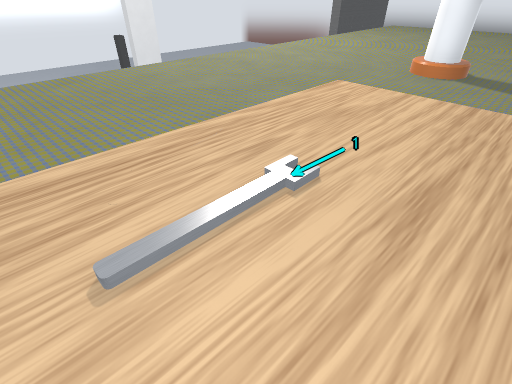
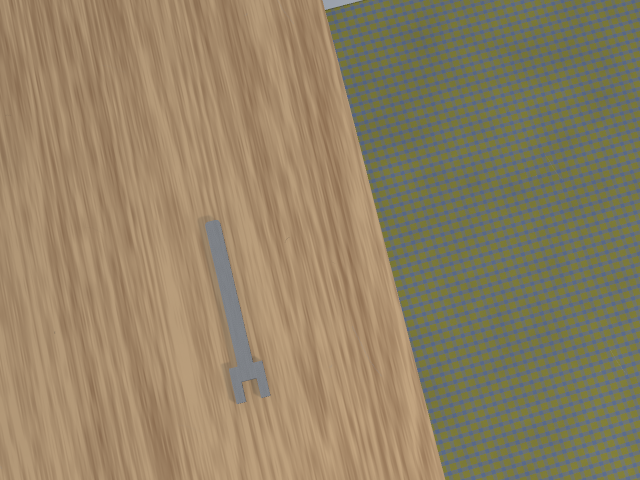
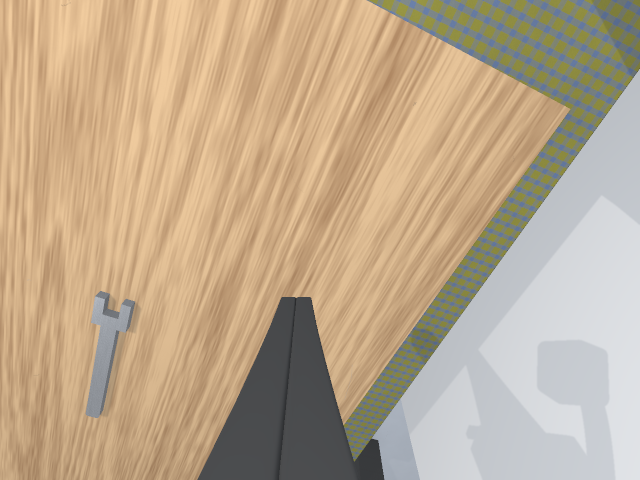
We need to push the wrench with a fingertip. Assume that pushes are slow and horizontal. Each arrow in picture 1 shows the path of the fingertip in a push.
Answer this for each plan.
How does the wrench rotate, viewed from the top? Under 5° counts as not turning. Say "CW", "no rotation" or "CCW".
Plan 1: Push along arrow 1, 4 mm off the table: no rotation
